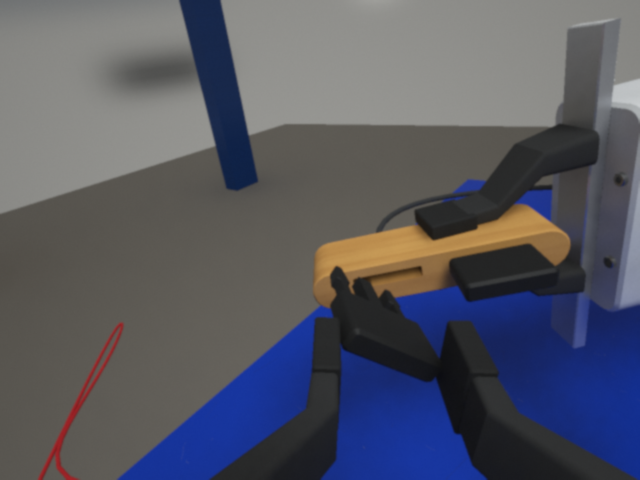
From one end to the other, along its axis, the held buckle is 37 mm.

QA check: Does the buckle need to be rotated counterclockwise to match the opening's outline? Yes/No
Yes
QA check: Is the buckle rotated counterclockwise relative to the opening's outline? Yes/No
No
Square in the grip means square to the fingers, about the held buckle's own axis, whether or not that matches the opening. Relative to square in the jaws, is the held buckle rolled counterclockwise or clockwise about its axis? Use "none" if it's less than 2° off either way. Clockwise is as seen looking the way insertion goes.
Clockwise
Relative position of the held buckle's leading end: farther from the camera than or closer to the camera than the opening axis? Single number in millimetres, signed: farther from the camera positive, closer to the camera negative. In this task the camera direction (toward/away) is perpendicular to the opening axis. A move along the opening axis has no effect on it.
-8
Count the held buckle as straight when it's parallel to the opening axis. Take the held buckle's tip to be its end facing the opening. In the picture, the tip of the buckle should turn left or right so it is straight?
right
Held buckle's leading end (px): (360, 283)
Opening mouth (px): (387, 277)
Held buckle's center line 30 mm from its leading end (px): (387, 341)
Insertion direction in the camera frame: [0.00, -0.46, 0.89]
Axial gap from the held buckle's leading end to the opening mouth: 13 mm
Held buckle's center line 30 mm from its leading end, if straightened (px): (370, 344)
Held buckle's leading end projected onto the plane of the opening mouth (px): (357, 264)
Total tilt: 9°
